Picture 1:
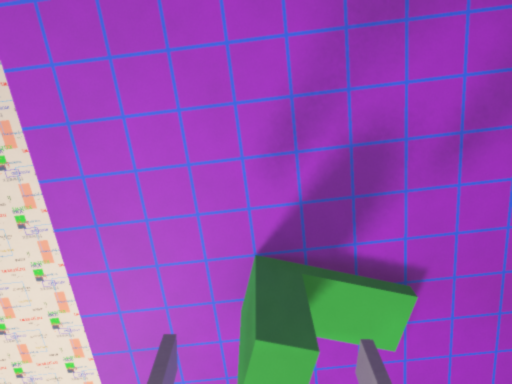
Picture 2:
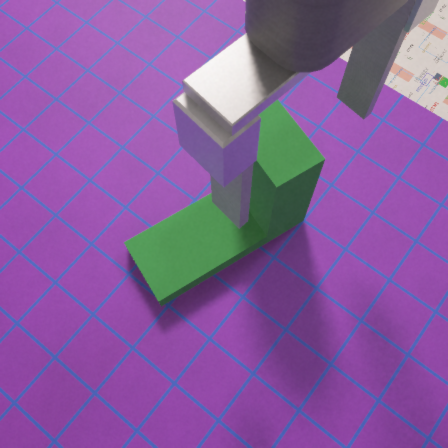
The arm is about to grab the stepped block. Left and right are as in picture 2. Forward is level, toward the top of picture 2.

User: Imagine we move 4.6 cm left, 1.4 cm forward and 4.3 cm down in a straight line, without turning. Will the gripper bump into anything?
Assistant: No
